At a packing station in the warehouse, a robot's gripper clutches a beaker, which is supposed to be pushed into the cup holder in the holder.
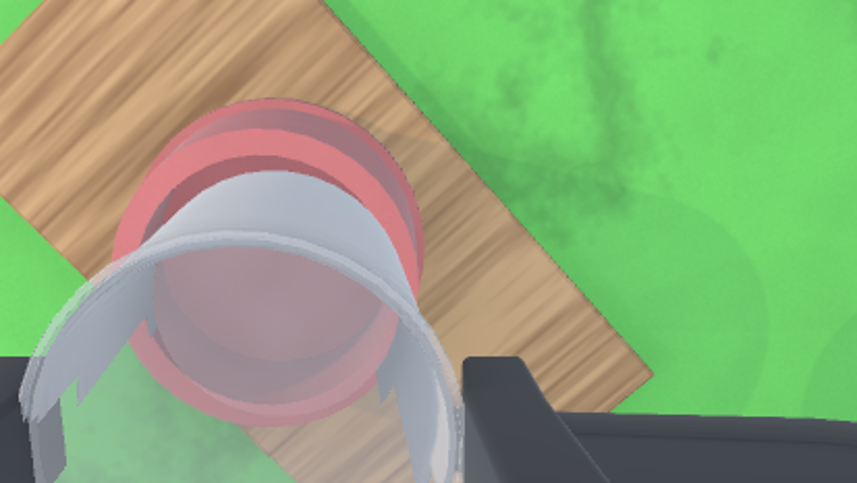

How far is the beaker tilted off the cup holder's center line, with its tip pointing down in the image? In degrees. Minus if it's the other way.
0
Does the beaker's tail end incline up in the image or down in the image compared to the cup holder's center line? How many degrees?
0°
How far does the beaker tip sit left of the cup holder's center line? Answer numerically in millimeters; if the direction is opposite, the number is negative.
-4.9
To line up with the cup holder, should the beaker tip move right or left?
Left
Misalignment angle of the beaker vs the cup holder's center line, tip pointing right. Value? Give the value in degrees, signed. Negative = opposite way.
-1
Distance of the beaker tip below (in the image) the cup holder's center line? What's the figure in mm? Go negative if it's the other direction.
-3.9
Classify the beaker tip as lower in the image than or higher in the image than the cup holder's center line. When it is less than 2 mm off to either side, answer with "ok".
Higher
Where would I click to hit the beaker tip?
(277, 299)
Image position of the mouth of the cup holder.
(265, 284)
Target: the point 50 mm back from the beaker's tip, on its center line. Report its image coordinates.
(259, 385)
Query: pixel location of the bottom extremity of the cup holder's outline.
(270, 404)
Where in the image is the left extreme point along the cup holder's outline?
(136, 285)
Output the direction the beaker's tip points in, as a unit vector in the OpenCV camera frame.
[-0.05, -0.36, 0.93]
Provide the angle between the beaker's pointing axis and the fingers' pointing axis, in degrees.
3°
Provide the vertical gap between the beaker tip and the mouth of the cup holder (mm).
26.4 mm
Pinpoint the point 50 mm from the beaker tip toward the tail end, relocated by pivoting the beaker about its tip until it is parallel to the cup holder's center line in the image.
(250, 384)
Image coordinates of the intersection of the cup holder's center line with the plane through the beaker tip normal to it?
(252, 319)
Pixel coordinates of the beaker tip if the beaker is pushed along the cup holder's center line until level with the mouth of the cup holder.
(288, 266)
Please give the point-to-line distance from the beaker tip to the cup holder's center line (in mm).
6.3 mm
